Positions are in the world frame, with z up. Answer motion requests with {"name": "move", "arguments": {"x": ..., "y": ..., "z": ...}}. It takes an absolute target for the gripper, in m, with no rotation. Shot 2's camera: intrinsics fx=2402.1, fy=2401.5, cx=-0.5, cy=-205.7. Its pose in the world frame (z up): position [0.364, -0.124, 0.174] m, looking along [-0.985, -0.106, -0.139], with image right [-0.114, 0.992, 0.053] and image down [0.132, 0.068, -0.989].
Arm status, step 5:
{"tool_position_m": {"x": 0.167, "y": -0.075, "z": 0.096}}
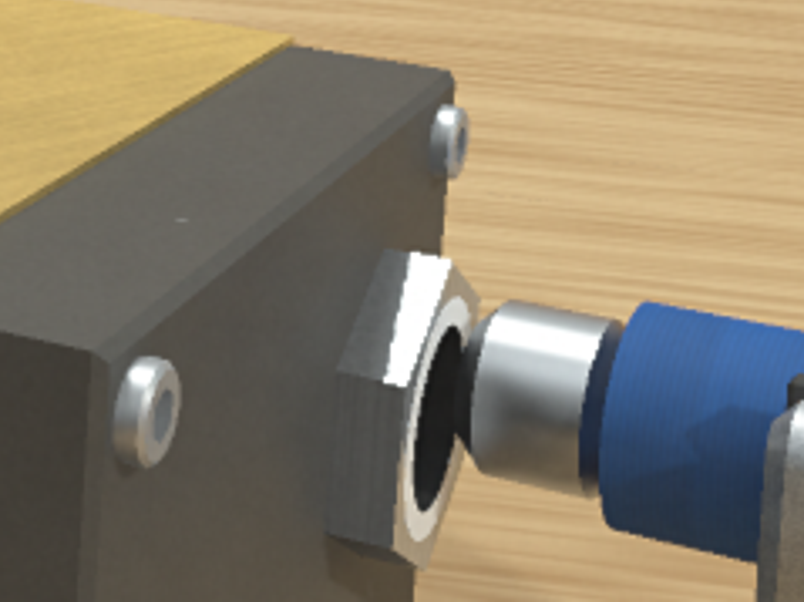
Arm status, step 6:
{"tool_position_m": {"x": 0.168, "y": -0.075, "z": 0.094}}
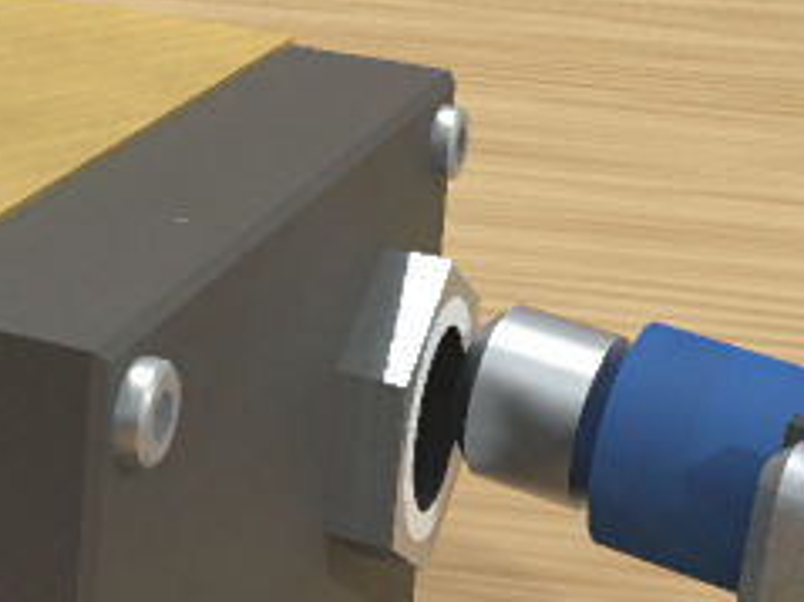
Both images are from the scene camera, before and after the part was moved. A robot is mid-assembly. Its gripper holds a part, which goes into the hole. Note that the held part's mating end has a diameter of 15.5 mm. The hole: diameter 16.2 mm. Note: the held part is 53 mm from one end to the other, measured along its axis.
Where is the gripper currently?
{"x": 0.168, "y": -0.075, "z": 0.094}
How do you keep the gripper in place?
{"name": "move", "arguments": {"x": 0.168, "y": -0.075, "z": 0.094}}
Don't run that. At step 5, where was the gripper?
{"x": 0.167, "y": -0.075, "z": 0.096}
